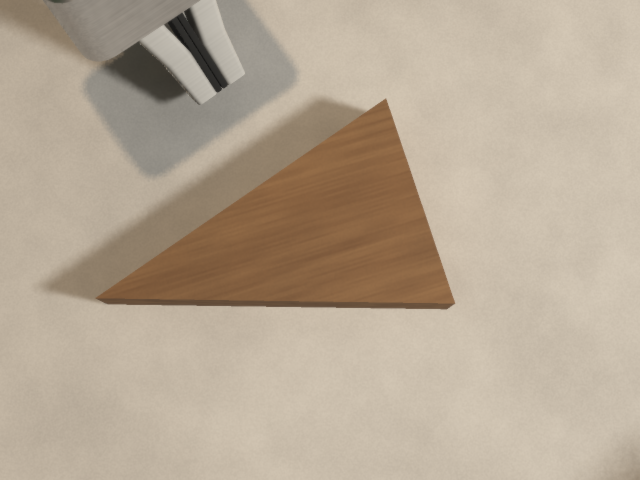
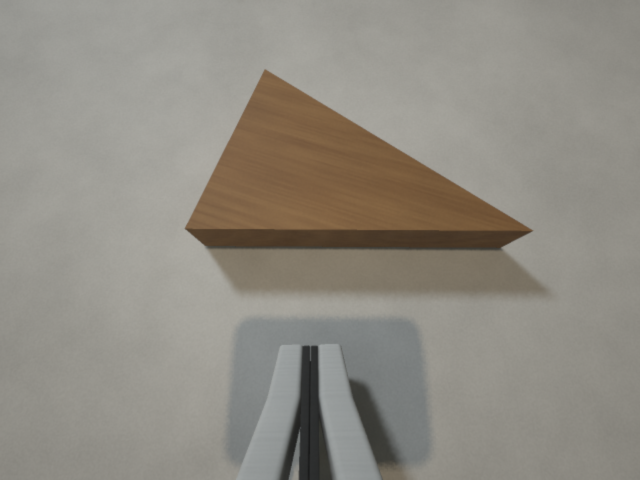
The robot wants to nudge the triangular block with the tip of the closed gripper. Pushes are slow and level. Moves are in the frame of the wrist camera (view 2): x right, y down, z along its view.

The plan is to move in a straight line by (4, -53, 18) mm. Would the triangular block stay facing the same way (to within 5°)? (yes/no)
yes

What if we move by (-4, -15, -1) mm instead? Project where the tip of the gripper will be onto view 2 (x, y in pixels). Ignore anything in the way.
(297, 310)
